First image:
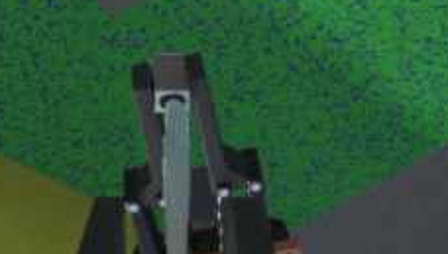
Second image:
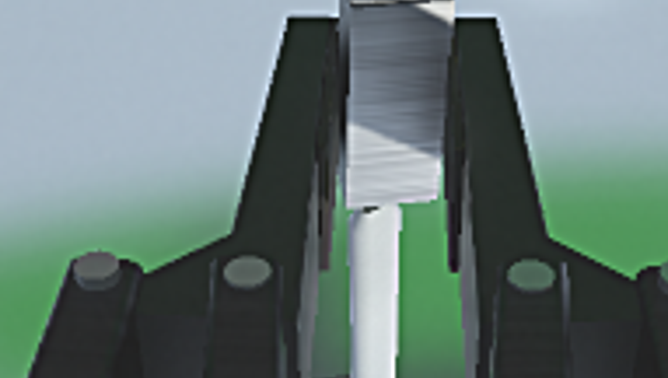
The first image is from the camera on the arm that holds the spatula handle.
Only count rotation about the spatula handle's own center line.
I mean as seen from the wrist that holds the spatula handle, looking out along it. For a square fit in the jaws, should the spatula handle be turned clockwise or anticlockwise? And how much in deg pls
anticlockwise, 25 degrees
